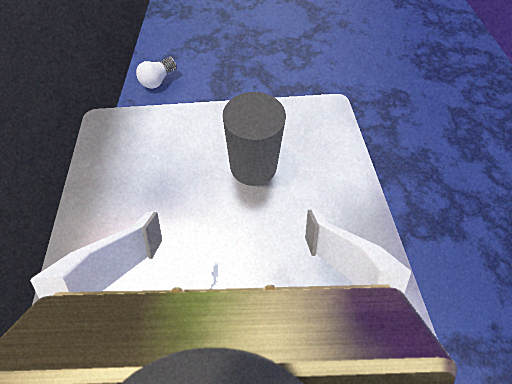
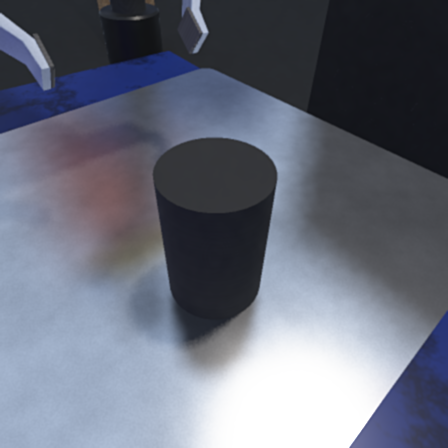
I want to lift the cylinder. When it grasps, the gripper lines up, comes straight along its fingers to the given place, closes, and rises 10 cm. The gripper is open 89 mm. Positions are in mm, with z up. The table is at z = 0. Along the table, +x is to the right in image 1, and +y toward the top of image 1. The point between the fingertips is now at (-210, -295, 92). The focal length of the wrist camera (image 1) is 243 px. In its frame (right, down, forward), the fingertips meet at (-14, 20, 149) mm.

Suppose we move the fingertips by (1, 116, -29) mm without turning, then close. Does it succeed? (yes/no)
yes

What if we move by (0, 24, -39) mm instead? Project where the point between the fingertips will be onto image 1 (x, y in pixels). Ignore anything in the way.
(238, 212)

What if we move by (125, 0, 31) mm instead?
(477, 206)

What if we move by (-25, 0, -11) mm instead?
(195, 230)
